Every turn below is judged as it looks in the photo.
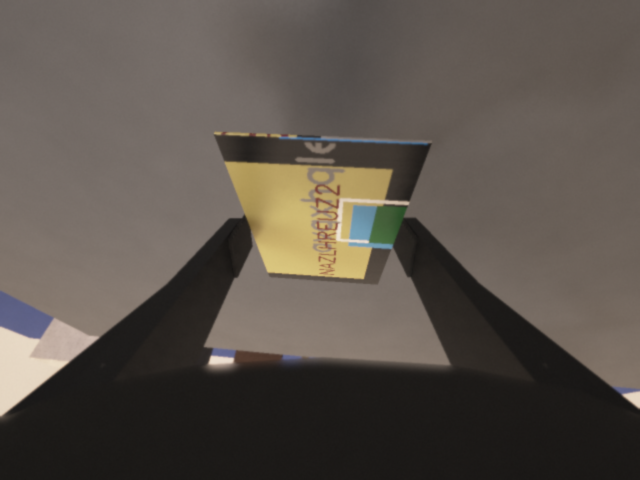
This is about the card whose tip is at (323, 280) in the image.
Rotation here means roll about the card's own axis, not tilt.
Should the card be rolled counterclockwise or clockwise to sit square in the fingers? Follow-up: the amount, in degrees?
counterclockwise, 5°
